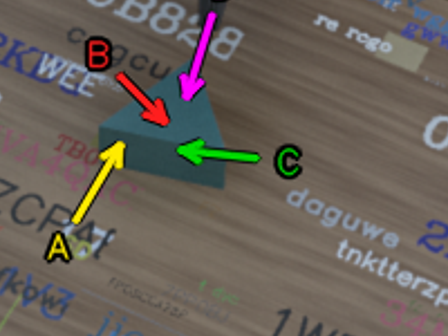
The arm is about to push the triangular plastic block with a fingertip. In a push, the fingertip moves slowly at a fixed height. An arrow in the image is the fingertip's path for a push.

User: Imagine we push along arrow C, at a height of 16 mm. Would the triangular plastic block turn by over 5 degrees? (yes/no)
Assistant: yes
